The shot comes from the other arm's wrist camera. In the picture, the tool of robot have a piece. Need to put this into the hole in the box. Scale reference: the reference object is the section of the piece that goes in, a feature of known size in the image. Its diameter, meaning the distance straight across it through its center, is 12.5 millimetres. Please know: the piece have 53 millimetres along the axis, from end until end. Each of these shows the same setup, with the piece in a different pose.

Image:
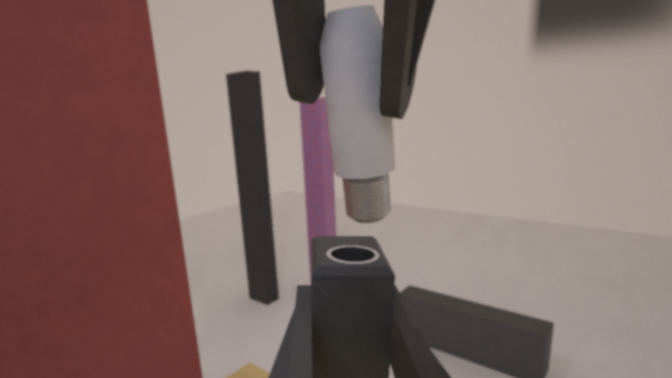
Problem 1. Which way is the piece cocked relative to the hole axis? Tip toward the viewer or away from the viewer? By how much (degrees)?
9° away
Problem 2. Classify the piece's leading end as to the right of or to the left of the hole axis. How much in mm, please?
4.3 mm right
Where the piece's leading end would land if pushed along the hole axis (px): (367, 256)
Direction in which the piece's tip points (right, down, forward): [0.14, 0.91, 0.38]

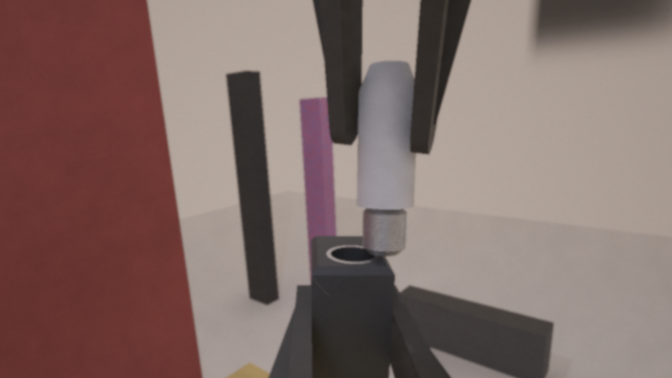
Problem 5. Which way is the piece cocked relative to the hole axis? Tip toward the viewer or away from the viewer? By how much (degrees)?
5° toward
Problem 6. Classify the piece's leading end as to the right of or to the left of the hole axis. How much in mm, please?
8.9 mm right
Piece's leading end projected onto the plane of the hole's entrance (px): (383, 254)
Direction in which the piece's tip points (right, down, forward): [0.00, 0.99, 0.17]
